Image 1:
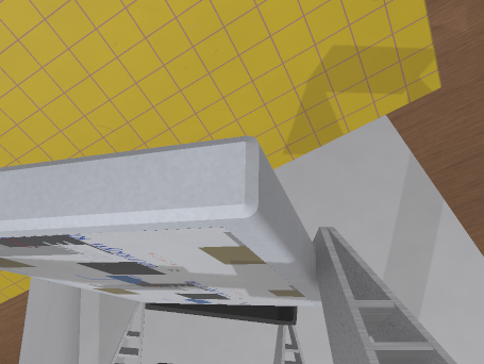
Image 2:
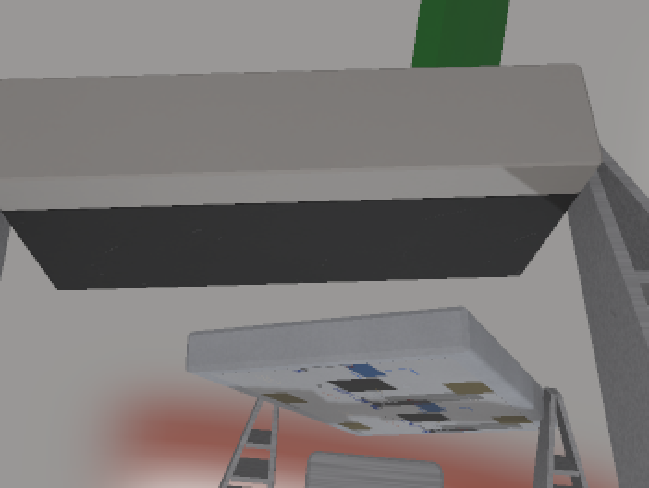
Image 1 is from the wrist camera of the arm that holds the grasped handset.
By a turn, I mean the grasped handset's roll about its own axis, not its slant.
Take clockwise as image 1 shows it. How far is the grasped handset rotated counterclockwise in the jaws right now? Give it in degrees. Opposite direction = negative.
-4
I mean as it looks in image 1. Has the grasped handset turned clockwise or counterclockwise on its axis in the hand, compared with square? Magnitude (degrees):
4° clockwise
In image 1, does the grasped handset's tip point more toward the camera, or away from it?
away
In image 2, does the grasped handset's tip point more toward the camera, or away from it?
toward
